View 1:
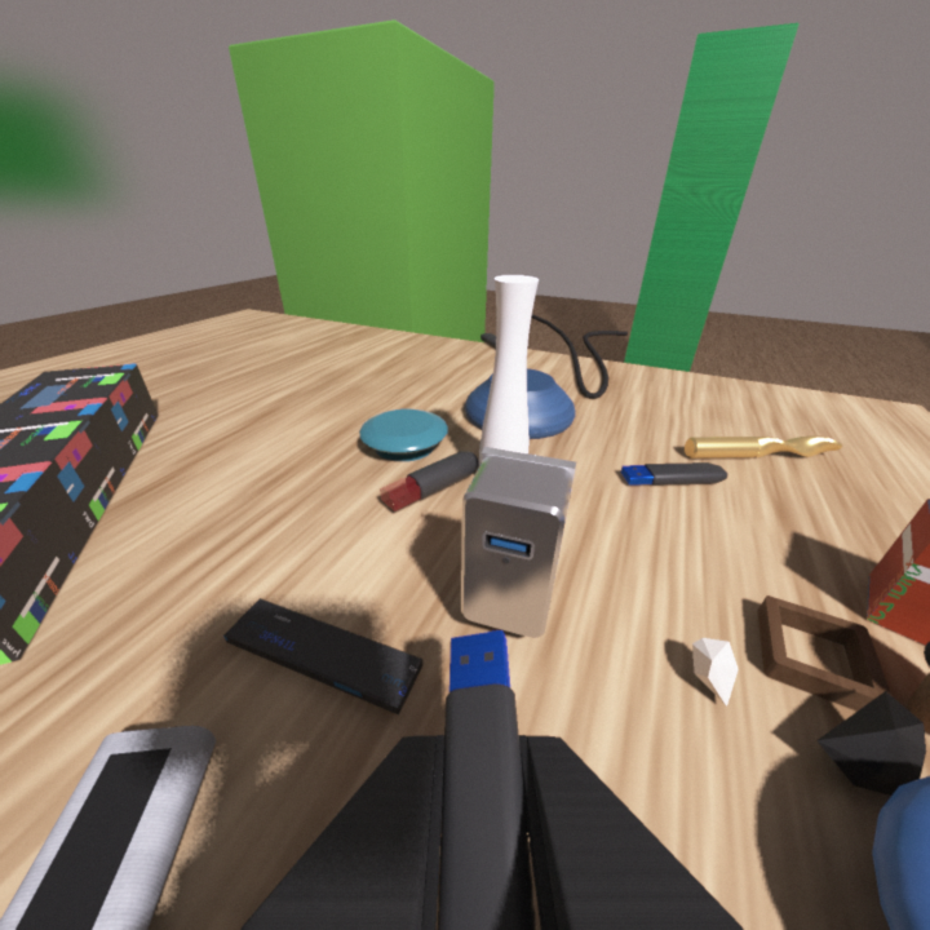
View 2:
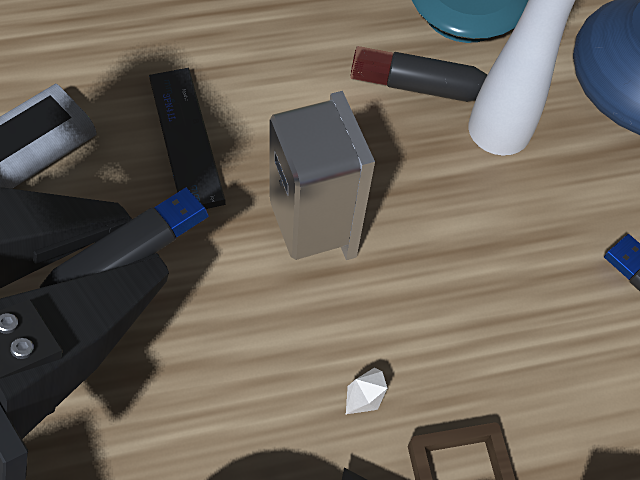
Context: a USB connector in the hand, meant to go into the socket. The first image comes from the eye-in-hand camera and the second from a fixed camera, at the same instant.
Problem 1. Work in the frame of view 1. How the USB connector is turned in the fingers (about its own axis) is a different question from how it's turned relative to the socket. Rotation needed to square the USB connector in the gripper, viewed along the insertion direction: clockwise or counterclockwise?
Clockwise
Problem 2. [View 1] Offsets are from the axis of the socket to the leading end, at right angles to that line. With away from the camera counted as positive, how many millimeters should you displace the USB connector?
-4 mm
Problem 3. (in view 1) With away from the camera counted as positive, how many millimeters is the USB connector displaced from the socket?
4 mm
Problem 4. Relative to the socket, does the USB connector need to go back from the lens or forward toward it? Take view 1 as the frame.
Forward toward the lens, 4 mm.
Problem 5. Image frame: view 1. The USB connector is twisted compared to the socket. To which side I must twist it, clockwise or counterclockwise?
Clockwise
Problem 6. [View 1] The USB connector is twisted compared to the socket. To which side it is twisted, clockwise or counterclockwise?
Counterclockwise
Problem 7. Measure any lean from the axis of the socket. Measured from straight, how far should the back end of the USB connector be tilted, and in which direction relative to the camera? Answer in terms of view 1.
2.0°, toward the camera
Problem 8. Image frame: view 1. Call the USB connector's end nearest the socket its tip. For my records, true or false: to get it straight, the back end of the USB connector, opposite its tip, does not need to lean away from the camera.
True
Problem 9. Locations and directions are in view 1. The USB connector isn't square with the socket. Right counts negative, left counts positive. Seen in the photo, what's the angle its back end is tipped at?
-18.2°
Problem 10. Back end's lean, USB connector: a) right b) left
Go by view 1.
a
